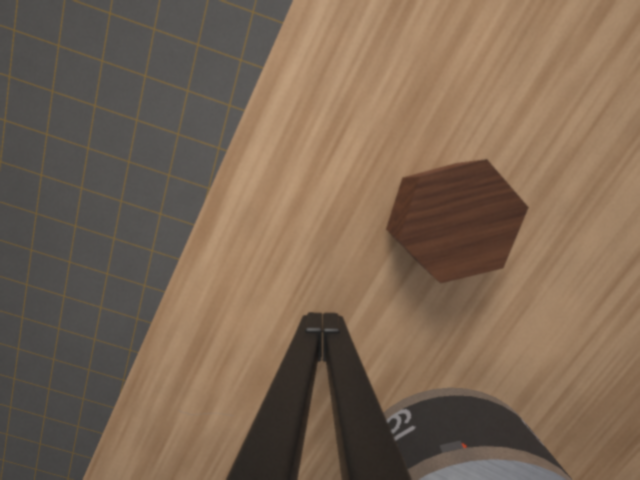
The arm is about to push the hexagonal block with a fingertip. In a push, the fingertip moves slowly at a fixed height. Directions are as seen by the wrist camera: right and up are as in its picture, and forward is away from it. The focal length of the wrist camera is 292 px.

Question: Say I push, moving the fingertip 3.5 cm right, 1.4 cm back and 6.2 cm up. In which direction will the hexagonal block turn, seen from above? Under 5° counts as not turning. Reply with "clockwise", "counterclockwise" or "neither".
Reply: clockwise

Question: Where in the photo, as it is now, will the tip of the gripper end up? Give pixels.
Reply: [416, 171]
